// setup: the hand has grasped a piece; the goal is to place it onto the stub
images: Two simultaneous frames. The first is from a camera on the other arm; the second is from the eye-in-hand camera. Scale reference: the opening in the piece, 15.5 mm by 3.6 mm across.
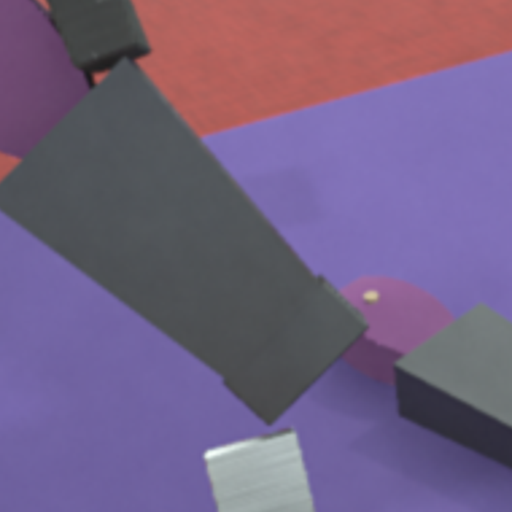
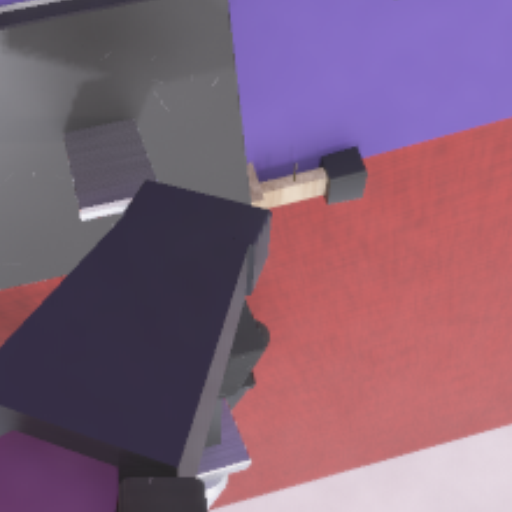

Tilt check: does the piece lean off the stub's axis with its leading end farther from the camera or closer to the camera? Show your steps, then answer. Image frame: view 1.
If it were straight, the piece would be seen about 81° from end-on
It's seen about 78° from end-on
Its back end leans 81 - 78 = 3° closer to the camera, so its leading end points farther from the camera
Answer: farther

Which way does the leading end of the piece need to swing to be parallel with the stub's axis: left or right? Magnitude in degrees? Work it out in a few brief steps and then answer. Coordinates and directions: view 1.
Leading end at (318, 370)
50 mm back along its center line: (80, 142)
If it were straight, that would be at (242, 56)
The difference has a component of 177.6 px left
At about 6.71 px/mm, that's 177.6 / 6.71 = 26.5 mm
Its back end leans asin(26.5 / 50) = 32° that way, so its leading end points right
Answer: 32° left

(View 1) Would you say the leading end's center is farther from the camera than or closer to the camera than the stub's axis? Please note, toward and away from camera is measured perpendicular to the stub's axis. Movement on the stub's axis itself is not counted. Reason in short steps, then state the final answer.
View 1: leading end at (318, 370), stub at (248, 439)
View 2: leading end at (206, 217), stub at (122, 208)
Let g be the gap along the axis, d the offset away from view 1's camera, and s the offset to the right in view 1
s ≈ 12.9 mm
In view 1 it looks 7.5 mm out along the axis: 0.98 g + 0.21 d - 0.01 s = 7.5
In view 2 it looks 5.3 mm out along the axis: 0.56 g - 0.82 d + 0.15 s = 5.3
Solving: g = 7.6 mm, d = 1.1 mm
Answer: farther

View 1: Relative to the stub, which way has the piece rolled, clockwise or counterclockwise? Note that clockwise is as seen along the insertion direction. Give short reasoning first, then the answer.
Across its leading end, its midline runs from (269, 419) to (367, 321)
Matched to the stub, that would run from (269, 422) to (365, 319)
So it's rolled about 9° clockwise
Answer: clockwise

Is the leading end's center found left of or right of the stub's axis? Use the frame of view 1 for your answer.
right

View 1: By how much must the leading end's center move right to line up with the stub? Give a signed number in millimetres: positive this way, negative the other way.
-12.9
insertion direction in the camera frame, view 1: [0.23, 0.97, 0.06]
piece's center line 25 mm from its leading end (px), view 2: (151, 317)
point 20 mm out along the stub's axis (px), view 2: (142, 279)
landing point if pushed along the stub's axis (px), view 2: (195, 193)
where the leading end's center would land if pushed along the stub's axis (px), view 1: (329, 416)
